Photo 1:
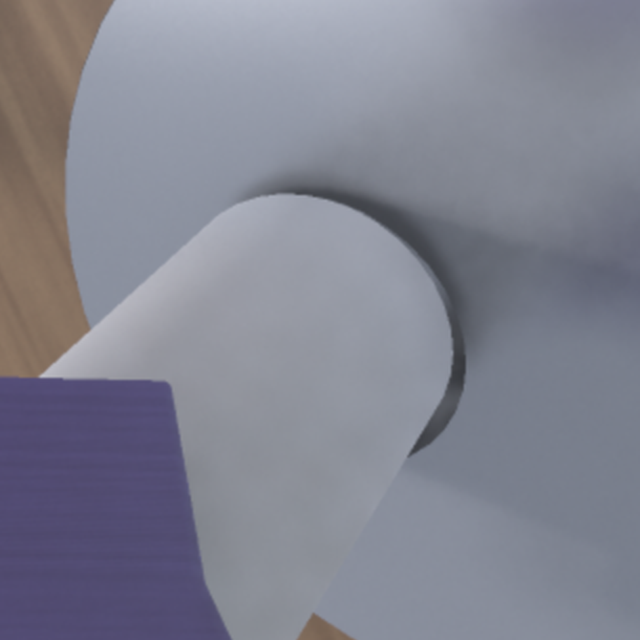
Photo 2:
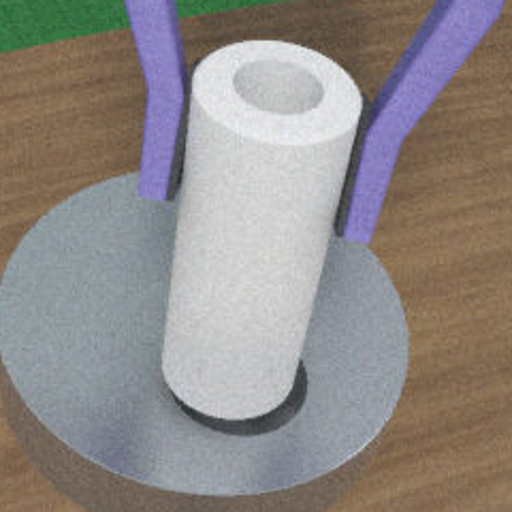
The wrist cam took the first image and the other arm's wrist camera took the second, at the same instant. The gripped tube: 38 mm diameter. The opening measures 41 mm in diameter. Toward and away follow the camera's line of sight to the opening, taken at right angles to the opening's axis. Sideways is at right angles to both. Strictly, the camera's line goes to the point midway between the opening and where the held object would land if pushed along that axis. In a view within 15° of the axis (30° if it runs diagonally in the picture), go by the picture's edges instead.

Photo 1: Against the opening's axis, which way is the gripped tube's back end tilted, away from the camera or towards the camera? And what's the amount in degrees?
3° towards

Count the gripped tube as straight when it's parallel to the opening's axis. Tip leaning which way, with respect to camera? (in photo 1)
Away from the camera.

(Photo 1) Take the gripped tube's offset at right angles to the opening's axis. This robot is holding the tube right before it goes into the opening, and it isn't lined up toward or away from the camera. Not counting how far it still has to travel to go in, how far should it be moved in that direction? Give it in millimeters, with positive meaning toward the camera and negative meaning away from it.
-2.9 mm

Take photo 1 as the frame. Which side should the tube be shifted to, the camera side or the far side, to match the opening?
The far side, 2.9 mm.
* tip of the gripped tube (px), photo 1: [308, 326]
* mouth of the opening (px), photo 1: [315, 333]
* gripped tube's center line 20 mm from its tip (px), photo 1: [247, 400]
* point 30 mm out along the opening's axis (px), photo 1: [211, 447]
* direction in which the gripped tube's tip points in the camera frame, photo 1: [0.53, -0.35, 0.77]
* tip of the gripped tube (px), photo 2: [228, 365]
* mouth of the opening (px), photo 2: [237, 375]
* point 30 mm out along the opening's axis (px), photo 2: [253, 310]
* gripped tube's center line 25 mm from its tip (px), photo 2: [239, 307]
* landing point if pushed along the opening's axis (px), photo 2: [226, 373]
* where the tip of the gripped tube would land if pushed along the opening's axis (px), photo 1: [320, 314]

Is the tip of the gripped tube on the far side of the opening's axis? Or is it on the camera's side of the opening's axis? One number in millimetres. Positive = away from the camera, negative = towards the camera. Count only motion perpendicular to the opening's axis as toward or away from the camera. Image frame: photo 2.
0.1
